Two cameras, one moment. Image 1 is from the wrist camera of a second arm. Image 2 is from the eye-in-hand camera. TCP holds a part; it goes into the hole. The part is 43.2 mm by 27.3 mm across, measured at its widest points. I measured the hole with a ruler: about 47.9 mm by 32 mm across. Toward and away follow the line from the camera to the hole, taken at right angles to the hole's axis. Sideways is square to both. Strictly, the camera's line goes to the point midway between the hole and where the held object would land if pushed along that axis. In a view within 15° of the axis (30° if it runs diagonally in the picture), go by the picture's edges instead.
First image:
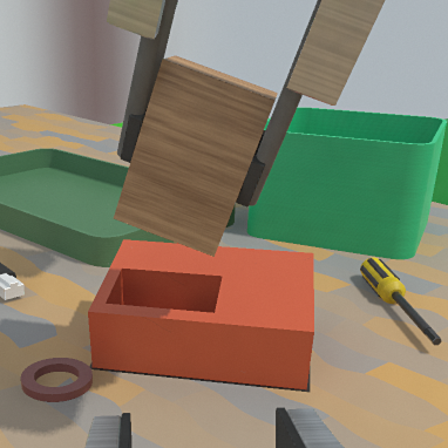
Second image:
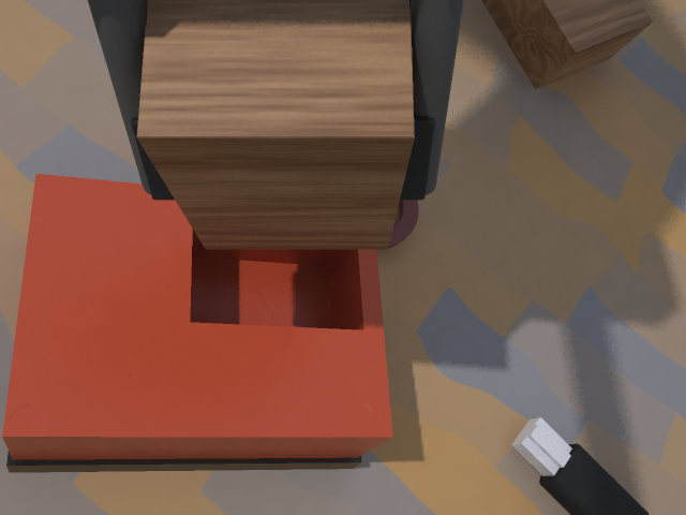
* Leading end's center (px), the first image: [169, 228]
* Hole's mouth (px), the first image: [165, 289]
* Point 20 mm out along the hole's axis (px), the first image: [165, 249]
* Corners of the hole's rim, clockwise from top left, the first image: [121, 268], [222, 276], [214, 312], [105, 303]
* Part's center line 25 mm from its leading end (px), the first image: [189, 172]
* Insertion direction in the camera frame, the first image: [0.02, 0.84, 0.55]
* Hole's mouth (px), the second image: [278, 271]
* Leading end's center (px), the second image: [297, 195]
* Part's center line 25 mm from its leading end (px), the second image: [291, 154]
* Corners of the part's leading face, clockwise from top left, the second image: [210, 143], [385, 143], [387, 249], [205, 249]
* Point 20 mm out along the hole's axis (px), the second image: [296, 240]
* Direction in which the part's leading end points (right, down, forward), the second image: [0.00, 0.27, 0.96]
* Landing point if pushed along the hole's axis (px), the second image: [268, 252]
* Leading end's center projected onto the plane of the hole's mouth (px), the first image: [169, 296]
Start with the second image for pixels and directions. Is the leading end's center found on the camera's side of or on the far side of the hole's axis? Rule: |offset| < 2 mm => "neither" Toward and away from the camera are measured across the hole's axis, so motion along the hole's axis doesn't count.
Far side
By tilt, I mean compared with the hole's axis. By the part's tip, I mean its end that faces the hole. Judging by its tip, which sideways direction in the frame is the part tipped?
Right
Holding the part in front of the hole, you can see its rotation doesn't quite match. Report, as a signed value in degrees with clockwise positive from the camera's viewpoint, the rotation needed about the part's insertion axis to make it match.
-1.9 degrees
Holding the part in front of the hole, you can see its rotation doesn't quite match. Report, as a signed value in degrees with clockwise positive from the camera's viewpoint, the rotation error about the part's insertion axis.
+1.9 degrees
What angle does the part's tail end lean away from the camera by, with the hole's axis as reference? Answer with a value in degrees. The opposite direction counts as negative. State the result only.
-16.3
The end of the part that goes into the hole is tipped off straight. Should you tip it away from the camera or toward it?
toward
